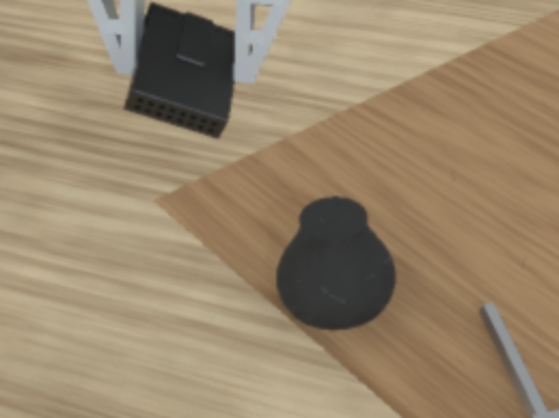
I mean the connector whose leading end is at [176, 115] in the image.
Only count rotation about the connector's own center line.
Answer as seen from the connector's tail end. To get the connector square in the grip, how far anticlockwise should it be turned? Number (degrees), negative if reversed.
-20
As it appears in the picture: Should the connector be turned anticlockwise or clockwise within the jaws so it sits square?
anticlockwise
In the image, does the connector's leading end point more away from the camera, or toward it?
toward
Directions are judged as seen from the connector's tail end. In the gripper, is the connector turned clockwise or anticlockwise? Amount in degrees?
20° anticlockwise
